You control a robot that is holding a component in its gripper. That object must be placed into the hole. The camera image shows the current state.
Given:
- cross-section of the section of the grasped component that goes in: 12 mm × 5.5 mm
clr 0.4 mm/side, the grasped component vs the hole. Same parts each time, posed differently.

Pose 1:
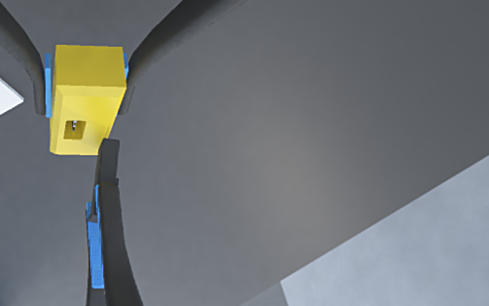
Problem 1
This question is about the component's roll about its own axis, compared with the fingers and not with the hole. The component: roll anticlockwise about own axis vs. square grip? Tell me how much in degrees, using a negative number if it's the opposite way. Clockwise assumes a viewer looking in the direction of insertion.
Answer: 2
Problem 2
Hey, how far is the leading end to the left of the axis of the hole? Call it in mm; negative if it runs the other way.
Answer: -10.8
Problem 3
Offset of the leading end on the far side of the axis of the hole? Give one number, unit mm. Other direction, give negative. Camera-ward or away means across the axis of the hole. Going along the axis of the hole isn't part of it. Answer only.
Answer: 9.1
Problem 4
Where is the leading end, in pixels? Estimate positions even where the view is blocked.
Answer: (108, 144)
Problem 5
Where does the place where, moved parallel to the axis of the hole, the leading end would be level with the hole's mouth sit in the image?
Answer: (108, 141)

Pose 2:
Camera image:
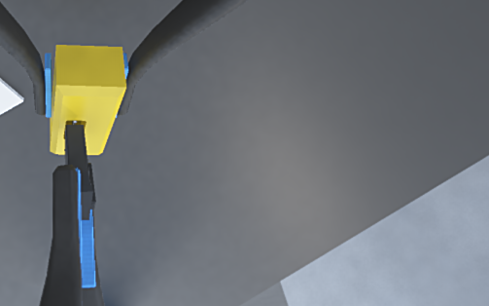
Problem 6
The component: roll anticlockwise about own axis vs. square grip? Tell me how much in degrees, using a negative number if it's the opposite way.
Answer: -18
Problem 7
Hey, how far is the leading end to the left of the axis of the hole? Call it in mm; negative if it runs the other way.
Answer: 0.3
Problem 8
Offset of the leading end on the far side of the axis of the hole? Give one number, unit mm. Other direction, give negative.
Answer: -1.6
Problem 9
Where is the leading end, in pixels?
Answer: (73, 137)
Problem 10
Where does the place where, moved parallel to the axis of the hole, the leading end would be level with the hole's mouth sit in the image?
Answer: (73, 128)

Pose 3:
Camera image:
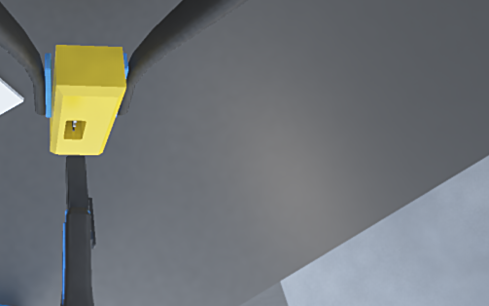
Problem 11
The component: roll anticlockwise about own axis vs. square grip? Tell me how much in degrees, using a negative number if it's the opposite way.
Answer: 0
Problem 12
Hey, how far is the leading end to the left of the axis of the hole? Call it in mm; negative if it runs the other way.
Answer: 0.2
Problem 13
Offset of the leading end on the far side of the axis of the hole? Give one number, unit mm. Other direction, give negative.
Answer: -0.1
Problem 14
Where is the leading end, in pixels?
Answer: (74, 164)
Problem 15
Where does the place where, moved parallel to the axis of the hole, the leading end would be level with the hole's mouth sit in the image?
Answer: (73, 130)

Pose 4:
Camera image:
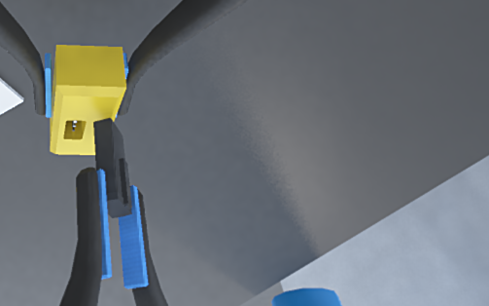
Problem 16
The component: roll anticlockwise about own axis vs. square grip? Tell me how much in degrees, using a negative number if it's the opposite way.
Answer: -19
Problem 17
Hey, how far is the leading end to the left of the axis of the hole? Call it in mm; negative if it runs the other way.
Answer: -10.4
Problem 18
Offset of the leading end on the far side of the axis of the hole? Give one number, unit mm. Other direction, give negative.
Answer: -5.5
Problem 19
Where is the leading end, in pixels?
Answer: (108, 128)
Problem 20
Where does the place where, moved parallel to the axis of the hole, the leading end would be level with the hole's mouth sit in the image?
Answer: (107, 120)

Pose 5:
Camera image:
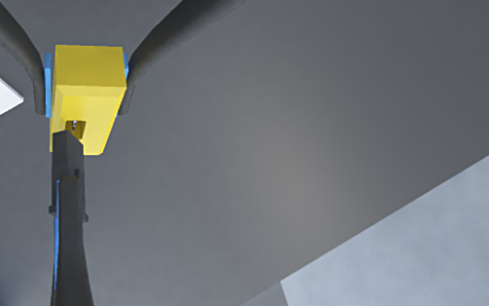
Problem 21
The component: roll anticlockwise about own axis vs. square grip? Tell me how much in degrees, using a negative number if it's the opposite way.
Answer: 31
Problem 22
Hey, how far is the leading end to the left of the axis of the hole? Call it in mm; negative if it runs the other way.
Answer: 2.0
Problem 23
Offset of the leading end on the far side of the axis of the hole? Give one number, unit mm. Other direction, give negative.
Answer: -0.4
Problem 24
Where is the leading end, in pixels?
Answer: (68, 138)
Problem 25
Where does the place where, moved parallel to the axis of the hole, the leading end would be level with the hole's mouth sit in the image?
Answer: (68, 130)

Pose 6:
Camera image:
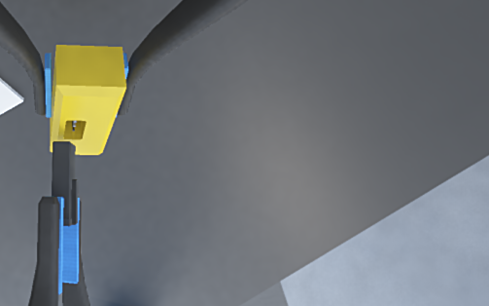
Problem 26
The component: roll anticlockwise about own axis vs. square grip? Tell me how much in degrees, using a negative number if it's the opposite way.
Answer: -10
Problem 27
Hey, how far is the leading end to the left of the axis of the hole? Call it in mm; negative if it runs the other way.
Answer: 3.2
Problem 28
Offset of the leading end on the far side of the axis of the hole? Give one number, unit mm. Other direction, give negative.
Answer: 2.1
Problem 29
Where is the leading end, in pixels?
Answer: (64, 143)
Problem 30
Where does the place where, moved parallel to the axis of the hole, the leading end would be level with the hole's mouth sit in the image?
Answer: (64, 133)

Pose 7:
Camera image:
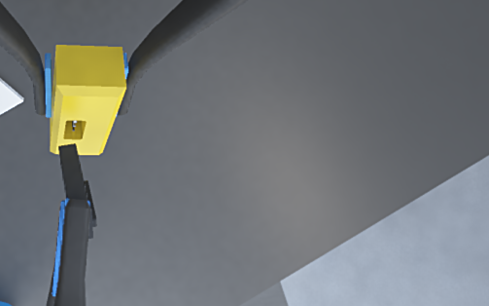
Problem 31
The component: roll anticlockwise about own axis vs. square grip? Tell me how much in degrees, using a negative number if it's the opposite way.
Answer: 4
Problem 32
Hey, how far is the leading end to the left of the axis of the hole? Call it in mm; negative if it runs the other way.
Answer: 2.1
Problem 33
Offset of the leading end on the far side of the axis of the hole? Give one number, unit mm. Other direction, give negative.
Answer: 1.6
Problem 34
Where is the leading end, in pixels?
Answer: (68, 157)
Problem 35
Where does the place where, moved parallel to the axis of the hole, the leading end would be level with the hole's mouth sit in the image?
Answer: (68, 132)
